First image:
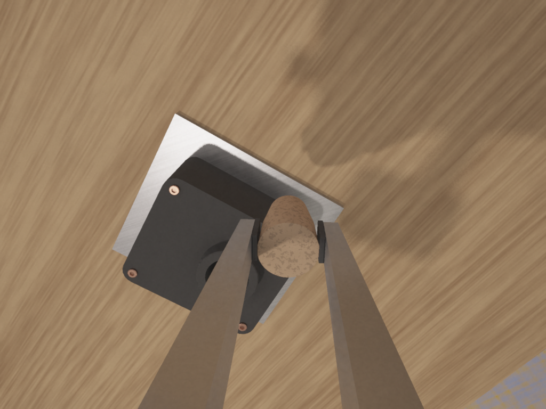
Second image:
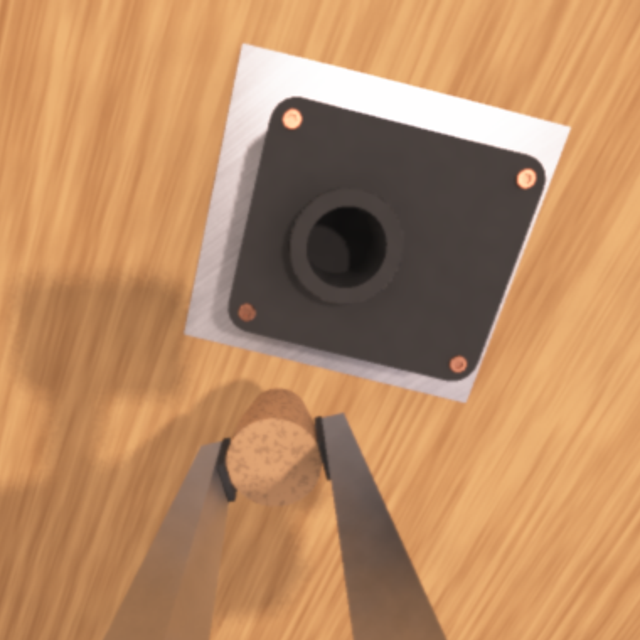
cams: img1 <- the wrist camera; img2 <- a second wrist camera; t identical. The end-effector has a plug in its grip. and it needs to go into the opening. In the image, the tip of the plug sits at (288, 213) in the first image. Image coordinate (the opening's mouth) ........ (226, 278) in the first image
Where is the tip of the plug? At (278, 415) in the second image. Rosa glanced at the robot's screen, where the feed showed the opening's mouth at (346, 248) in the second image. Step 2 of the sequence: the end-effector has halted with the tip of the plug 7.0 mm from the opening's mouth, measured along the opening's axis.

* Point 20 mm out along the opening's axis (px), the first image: (219, 306)
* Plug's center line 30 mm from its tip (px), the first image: (288, 250)
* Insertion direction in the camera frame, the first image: [0.05, -0.37, 0.93]
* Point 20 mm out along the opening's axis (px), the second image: (354, 256)
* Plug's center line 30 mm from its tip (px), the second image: (273, 463)
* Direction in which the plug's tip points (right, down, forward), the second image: [0.07, -0.32, 0.95]
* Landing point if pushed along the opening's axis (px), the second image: (278, 406)
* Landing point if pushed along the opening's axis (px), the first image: (288, 206)
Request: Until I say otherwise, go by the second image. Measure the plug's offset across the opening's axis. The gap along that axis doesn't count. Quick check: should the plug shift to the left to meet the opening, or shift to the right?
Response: It should shift to the right.
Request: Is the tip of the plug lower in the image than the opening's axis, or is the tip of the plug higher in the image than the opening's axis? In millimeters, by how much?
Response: Lower, 41.6 mm
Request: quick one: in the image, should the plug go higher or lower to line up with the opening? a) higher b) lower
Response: a
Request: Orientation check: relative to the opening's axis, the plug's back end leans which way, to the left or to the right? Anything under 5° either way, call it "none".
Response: none
